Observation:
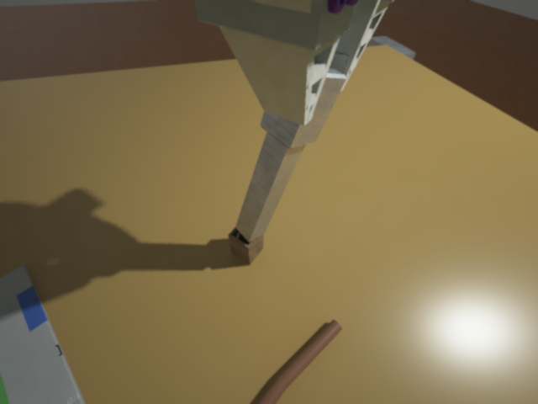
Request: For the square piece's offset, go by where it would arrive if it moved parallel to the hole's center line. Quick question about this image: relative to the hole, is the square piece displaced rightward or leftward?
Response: It's displaced rightward.
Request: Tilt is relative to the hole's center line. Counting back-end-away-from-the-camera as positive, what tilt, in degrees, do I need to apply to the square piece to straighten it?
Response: -6 degrees
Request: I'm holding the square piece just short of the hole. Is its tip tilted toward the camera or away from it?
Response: Toward the camera.
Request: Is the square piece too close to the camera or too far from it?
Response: Too close
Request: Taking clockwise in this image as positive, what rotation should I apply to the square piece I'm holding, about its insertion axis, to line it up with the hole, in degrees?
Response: -13°
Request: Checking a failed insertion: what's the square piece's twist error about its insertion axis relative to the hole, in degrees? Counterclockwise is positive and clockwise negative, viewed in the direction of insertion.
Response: -13°
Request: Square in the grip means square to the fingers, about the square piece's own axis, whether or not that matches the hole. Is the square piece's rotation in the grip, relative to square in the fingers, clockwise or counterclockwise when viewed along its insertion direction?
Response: Clockwise
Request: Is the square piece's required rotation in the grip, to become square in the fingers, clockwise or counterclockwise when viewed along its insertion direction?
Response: Counterclockwise
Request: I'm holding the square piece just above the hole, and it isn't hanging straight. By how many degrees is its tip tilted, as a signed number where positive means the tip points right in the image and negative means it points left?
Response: -17°
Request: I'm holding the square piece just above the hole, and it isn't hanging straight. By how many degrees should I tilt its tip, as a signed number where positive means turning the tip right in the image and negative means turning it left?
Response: 17°
